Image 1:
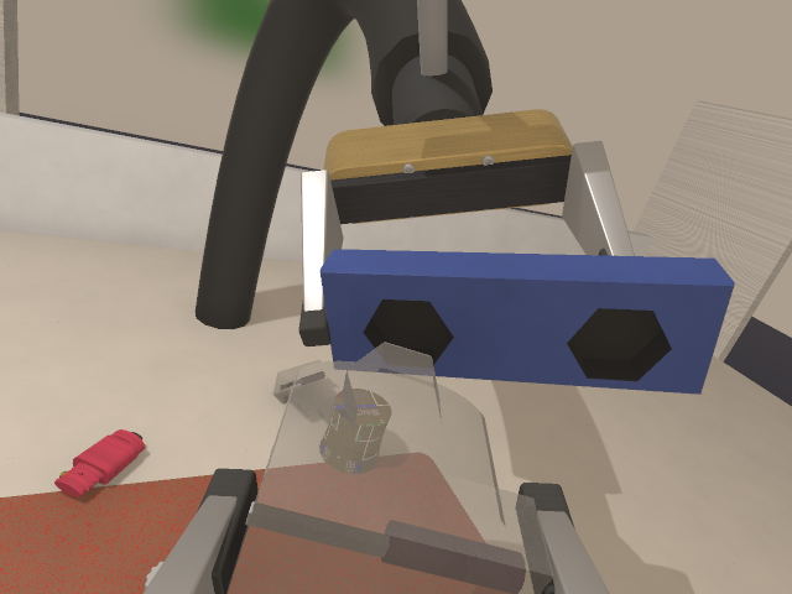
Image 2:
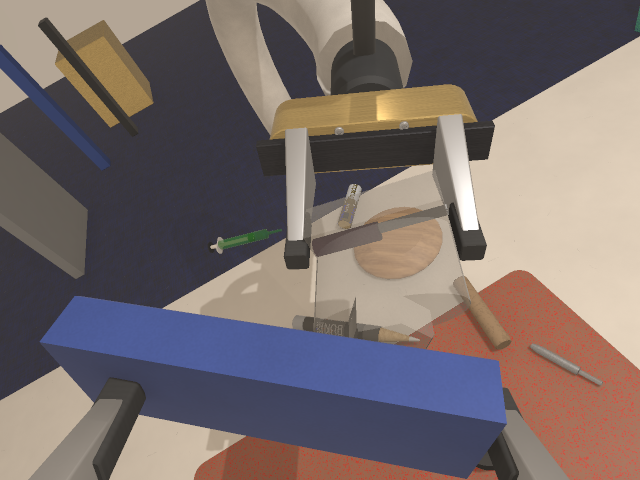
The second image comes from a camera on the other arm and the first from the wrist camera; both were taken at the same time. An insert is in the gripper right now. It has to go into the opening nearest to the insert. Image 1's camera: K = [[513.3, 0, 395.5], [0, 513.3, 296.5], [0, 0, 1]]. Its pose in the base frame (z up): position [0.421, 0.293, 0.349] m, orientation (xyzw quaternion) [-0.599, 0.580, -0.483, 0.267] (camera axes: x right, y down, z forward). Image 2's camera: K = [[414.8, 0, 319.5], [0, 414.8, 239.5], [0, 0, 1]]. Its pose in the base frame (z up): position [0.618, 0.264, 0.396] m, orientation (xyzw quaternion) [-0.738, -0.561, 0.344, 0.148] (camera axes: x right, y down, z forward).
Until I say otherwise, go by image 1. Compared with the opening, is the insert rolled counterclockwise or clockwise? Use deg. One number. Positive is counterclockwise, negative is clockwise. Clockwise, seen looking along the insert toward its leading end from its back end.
-22

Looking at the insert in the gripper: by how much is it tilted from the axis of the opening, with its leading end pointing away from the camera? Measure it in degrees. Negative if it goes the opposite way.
+4

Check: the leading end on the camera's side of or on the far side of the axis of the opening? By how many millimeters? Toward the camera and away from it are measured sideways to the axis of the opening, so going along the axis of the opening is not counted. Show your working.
Image 1: leading end at [393, 380], opening at [407, 334]
Image 2: leading end at [390, 346], opening at [382, 383]
Let g be the gap along the axis, d the offset away from image 1's camera, and s the offset to the right in image 1
s ≈ -0.4 mm
In image 1 it looks 14.7 mm out along the axis: 0.58 g + 0.81 d = 14.7
In image 2 it looks 12.3 mm out along the axis: 0.89 g - 0.45 d - 0.1 s = 12.3
Solving: g = 16.9 mm, d = 6.1 mm
So: Far side, 6.1 mm

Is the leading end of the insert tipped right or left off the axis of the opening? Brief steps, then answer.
Leading end at [393, 380]
50 mm back along its center line: [387, 516]
If it were straight, that would be at [353, 519]
The difference has a component of 31.8 px right
At about 4.44 px/mm, that's 31.8 / 4.44 = 7.2 mm
Its back end leans asin(7.2 / 50) = 8° that way, so its leading end points left
So: Left
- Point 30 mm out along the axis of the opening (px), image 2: [389, 304]
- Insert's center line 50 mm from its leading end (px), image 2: [380, 240]
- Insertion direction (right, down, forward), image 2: [-0.19, 0.69, -0.70]
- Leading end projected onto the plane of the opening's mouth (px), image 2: [387, 392]
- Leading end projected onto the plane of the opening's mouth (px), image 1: [402, 348]
